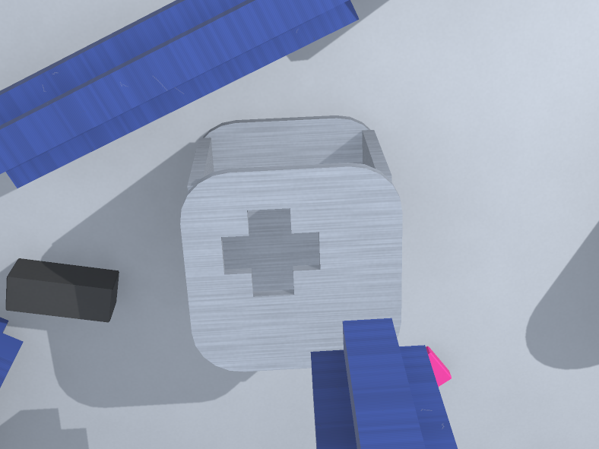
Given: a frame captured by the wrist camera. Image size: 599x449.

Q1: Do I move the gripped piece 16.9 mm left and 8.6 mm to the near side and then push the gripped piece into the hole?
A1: No. Tilt the gripped piece's back end 2° to the far side, pivoting on its tip. Then make that move, and slide it straight in.
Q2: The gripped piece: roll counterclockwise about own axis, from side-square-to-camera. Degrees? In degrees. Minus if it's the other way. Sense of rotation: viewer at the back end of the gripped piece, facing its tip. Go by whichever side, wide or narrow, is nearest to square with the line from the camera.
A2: -8
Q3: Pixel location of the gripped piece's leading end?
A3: (368, 369)
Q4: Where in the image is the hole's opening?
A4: (271, 253)
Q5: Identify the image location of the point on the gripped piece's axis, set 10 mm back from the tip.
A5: (374, 402)
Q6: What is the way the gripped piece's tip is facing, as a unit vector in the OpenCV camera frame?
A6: [-0.03, -0.34, 0.94]
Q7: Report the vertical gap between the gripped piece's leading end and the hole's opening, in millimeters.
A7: 33.4
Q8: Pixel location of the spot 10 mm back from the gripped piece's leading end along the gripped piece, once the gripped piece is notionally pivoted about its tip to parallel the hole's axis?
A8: (375, 403)
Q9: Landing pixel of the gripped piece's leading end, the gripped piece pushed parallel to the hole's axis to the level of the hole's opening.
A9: (350, 279)
